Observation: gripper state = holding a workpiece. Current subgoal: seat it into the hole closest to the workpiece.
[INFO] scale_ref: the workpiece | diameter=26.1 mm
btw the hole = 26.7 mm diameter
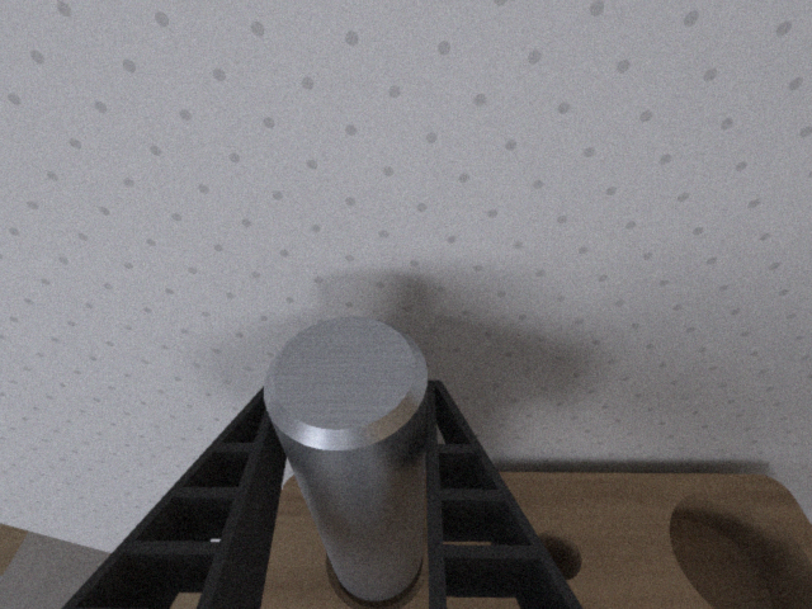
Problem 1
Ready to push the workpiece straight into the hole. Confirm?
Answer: Yes. It's lined up and straight, so guide it straight in.

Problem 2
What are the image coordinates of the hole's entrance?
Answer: [378, 552]

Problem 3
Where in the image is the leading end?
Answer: [377, 549]

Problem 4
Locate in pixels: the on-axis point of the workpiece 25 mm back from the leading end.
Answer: [371, 516]

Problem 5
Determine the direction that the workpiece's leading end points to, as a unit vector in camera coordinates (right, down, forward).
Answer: [0.03, 0.73, 0.68]

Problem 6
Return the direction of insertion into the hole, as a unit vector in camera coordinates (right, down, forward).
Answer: [0.02, 0.73, 0.68]

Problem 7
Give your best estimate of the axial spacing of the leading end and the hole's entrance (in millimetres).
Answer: 2 mm

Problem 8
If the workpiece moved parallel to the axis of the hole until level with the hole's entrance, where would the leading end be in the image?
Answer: [378, 552]
